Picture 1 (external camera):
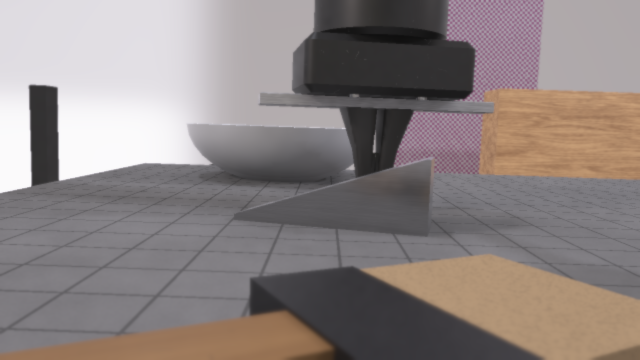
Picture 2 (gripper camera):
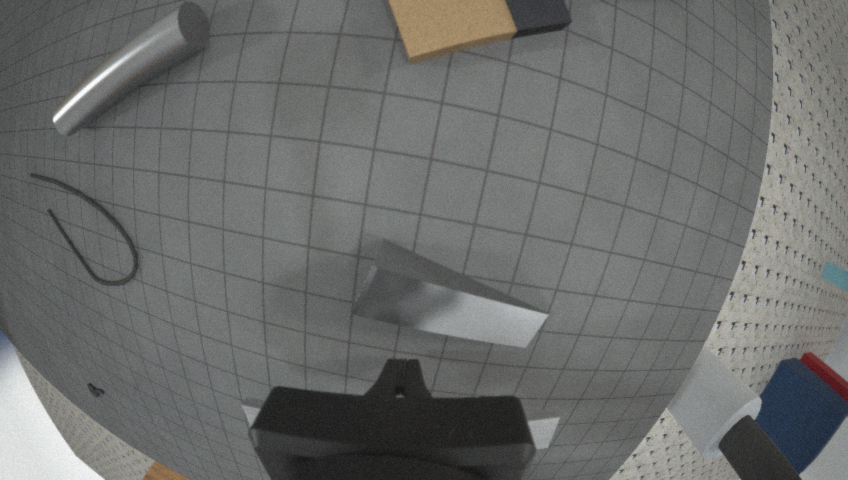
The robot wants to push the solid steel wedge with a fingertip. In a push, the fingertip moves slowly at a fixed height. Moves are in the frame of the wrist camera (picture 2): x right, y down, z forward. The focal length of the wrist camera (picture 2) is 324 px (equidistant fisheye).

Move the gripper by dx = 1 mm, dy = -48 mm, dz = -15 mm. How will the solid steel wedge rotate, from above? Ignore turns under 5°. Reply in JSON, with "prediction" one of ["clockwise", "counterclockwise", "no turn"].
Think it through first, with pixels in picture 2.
The push goes from (403, 362) to (403, 269).
In picture 2, it goes mostly up.
The center of mass is at (438, 298).
The push's line passes left of the center of mass.
Pushing up, left of the center of mass, turns it clockwise.
Answer: {"prediction": "clockwise"}

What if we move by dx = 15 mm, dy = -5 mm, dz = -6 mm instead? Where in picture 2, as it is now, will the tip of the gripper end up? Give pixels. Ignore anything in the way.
(434, 357)
